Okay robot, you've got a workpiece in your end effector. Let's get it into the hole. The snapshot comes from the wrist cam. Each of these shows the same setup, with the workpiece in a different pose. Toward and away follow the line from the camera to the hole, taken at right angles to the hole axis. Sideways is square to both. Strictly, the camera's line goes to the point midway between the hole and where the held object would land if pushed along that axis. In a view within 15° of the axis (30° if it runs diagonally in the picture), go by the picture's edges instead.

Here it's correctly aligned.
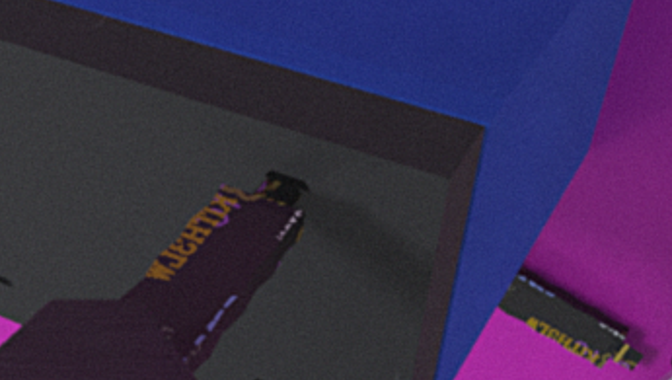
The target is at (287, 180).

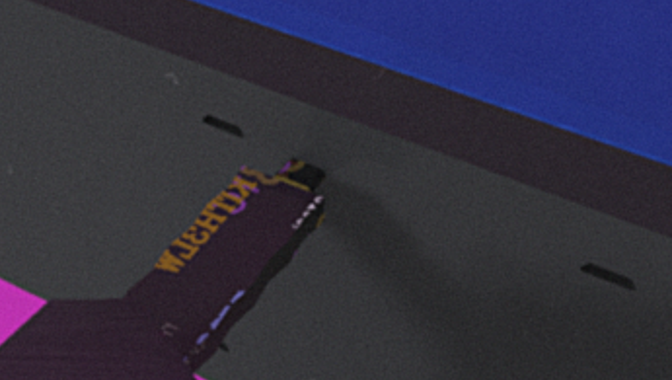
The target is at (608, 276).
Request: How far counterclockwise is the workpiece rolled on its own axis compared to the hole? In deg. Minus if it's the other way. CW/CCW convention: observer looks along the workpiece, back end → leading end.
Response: 1

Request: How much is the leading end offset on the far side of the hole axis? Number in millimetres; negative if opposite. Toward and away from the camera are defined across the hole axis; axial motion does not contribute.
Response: 12

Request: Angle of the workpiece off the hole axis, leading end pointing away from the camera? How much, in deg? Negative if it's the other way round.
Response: -6

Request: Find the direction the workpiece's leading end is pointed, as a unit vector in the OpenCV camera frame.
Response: [0.56, -0.63, 0.54]
